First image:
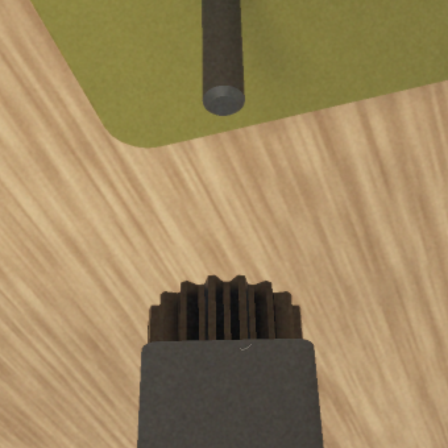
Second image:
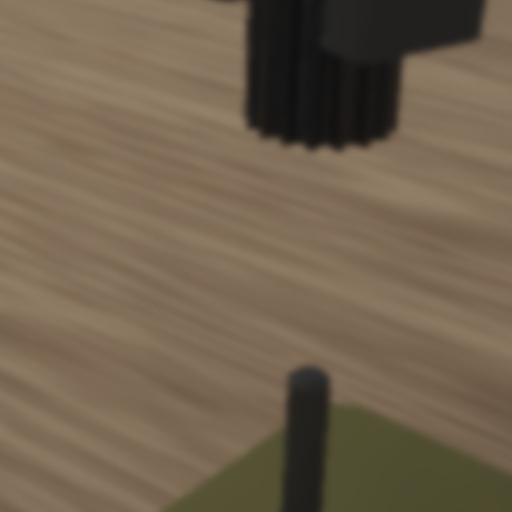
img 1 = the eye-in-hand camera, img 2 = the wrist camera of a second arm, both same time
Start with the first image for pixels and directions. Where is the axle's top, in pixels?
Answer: (223, 106)
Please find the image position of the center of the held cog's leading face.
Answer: (224, 318)
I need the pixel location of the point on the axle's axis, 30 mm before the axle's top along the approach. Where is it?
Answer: (227, 243)
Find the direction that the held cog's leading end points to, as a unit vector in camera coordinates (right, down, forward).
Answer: [0.00, -0.80, 0.61]
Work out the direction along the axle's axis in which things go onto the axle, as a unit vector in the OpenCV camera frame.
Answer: [0.00, -0.80, 0.60]
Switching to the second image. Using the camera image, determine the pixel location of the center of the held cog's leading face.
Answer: (320, 122)
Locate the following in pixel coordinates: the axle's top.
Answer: (309, 372)
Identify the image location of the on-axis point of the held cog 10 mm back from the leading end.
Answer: (324, 56)
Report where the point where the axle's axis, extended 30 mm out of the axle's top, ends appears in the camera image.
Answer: (319, 207)
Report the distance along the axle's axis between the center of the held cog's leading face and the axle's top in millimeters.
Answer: 43.8 mm
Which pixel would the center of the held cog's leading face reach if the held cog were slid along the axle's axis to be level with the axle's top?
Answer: (306, 373)
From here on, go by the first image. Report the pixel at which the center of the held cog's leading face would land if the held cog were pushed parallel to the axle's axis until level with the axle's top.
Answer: (219, 106)
